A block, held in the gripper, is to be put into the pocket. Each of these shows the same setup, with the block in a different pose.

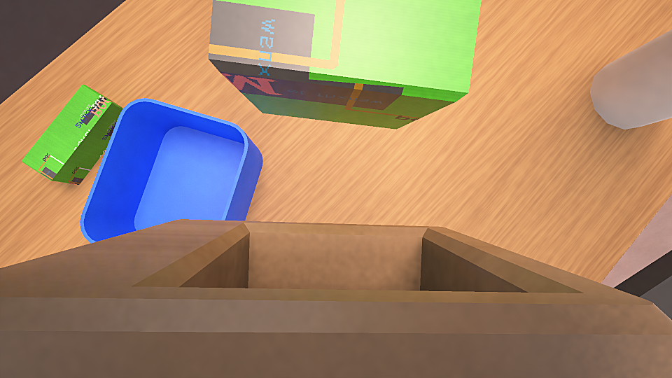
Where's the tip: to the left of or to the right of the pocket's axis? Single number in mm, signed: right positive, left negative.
-3
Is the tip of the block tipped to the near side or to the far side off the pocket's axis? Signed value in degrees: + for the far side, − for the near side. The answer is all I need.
3
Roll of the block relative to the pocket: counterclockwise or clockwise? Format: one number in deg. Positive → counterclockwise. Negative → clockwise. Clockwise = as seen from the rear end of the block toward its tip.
0
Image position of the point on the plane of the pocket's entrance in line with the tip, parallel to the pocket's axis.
(329, 235)
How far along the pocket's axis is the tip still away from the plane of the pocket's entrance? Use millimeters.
20 mm

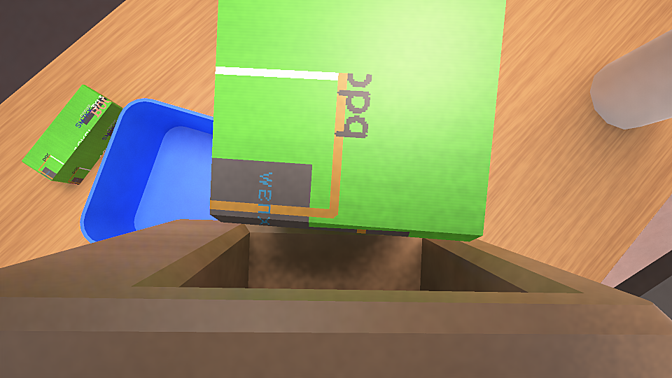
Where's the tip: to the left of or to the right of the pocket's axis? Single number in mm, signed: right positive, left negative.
0
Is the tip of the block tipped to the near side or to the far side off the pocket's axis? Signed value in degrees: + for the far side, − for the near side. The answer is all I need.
2
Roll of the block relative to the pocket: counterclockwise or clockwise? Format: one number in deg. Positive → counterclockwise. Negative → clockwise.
-7
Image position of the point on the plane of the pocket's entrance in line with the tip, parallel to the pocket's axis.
(344, 238)
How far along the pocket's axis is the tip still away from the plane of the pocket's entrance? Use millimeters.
4 mm

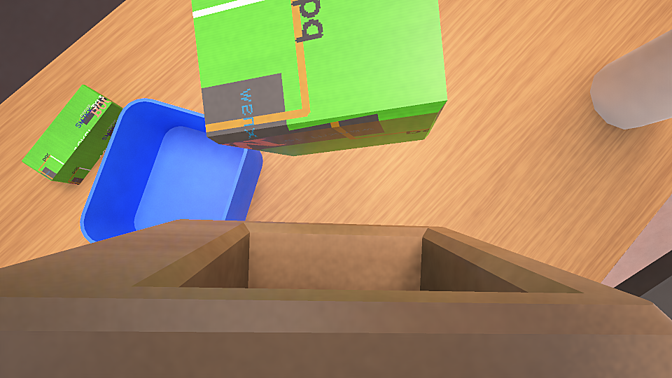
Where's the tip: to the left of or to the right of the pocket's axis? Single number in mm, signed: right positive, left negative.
-1
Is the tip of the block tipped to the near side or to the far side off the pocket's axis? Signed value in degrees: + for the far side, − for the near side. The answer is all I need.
0
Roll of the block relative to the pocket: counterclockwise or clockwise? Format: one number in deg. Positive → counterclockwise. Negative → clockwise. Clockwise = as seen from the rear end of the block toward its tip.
-17
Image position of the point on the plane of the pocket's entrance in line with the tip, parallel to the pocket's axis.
(338, 234)
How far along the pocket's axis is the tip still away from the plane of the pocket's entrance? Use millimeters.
15 mm

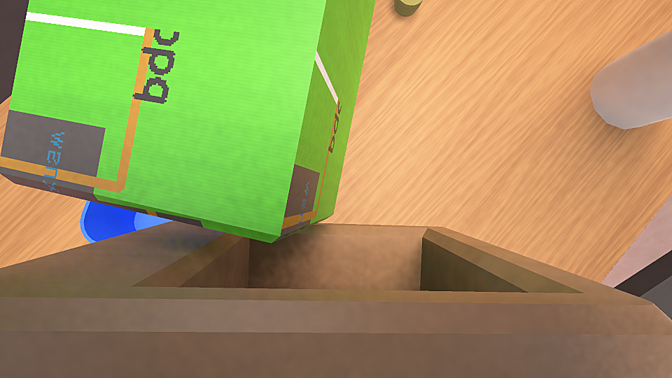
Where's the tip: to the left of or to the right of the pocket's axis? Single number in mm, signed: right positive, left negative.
-19
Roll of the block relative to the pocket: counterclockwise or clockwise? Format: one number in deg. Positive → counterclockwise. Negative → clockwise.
-12
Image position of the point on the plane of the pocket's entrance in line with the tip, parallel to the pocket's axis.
(211, 240)
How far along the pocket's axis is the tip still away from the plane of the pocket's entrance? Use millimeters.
5 mm

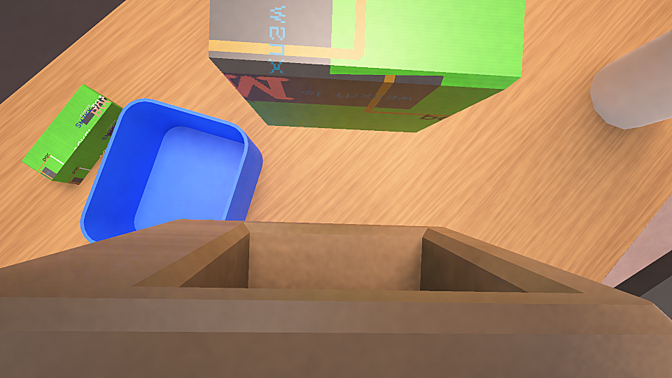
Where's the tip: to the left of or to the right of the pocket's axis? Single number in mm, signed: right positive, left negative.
0
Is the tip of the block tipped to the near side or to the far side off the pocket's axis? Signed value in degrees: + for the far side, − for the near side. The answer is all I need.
0
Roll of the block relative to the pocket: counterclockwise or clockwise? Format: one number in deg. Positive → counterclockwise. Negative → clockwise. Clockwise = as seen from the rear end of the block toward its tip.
0
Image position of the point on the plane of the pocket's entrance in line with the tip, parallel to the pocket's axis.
(346, 243)
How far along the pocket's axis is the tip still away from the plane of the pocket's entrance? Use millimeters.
19 mm

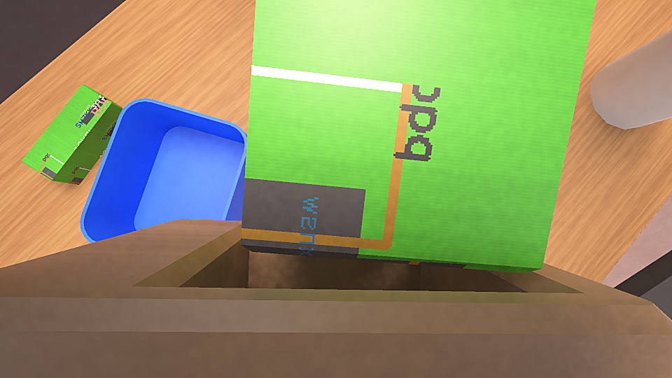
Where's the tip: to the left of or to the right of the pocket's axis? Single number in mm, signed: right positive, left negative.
3
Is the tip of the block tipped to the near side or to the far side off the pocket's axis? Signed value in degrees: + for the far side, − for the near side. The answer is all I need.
6
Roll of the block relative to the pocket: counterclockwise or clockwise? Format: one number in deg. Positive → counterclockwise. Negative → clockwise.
0
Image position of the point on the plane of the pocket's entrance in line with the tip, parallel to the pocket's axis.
(369, 244)
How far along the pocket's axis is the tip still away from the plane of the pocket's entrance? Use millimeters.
3 mm

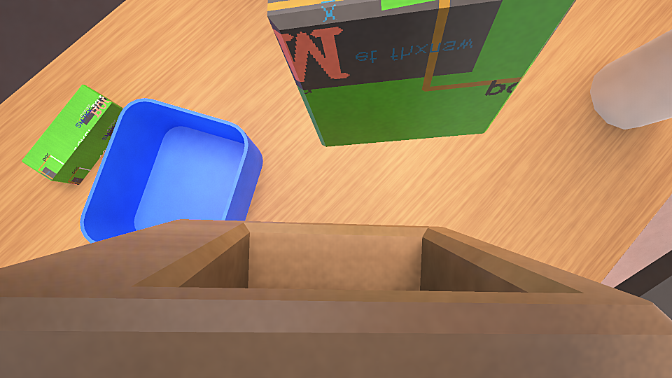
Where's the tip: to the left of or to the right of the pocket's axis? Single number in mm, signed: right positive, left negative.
8
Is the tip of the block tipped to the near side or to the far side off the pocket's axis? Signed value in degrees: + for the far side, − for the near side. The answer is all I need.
-18
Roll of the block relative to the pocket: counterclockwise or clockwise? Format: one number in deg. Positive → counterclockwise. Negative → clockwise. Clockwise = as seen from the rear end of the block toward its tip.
-12
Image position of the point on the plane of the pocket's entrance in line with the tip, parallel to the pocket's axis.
(402, 248)
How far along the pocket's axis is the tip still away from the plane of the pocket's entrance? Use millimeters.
21 mm

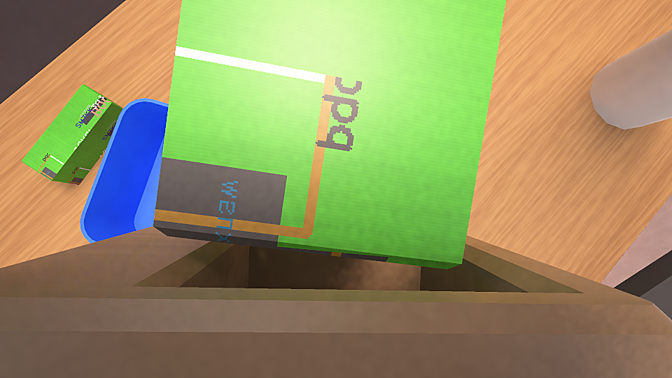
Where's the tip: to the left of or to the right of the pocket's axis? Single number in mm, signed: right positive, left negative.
-5
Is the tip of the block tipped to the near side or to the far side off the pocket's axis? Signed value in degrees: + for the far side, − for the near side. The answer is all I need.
1
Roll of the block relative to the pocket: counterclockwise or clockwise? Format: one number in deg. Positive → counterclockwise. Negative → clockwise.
3
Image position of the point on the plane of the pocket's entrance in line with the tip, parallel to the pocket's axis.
(309, 242)
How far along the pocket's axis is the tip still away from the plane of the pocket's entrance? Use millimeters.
2 mm
